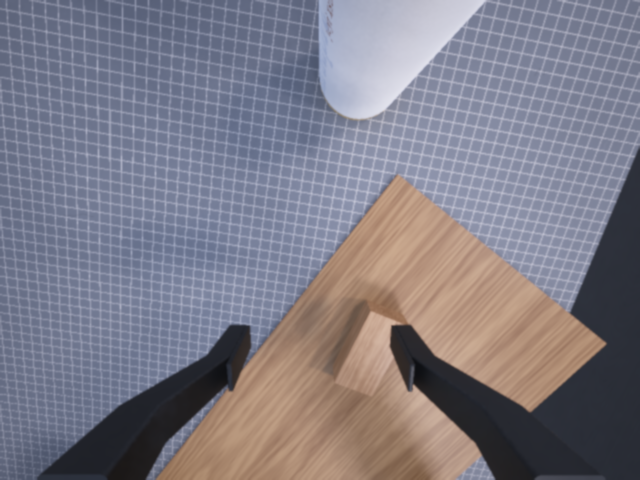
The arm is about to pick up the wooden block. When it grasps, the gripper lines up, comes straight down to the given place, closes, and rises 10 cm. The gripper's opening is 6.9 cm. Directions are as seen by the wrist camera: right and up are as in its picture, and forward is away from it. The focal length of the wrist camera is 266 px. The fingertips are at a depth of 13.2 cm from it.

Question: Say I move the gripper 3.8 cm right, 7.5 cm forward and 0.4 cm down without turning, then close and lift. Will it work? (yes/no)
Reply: no

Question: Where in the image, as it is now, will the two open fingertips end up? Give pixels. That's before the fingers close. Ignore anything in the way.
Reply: (324, 305) and (413, 305)

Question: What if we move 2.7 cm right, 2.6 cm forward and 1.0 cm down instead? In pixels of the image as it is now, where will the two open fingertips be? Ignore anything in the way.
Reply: (307, 337) and (423, 337)

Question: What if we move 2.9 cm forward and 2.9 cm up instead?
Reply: (263, 271) and (377, 271)
